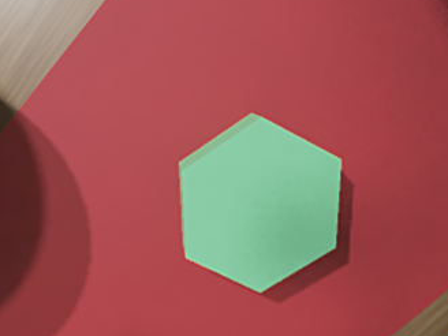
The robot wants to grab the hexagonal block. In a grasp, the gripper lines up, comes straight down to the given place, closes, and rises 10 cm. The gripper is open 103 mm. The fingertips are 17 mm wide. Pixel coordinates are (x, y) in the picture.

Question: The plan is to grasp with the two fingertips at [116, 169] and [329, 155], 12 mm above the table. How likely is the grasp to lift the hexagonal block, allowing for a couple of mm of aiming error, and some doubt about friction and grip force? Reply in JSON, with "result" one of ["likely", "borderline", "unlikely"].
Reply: {"result": "borderline"}
